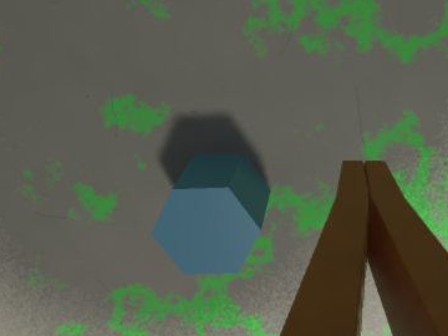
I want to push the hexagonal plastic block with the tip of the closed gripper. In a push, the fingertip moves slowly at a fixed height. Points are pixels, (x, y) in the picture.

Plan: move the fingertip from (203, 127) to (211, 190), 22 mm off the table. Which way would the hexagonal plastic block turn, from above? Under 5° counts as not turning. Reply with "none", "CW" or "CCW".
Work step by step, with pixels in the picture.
In the picture, it goes mostly down.
The center of mass is at (215, 210).
The push's line passes through the center of mass.
Pushing down, through the center of mass, slides it with almost no turn.
Answer: none
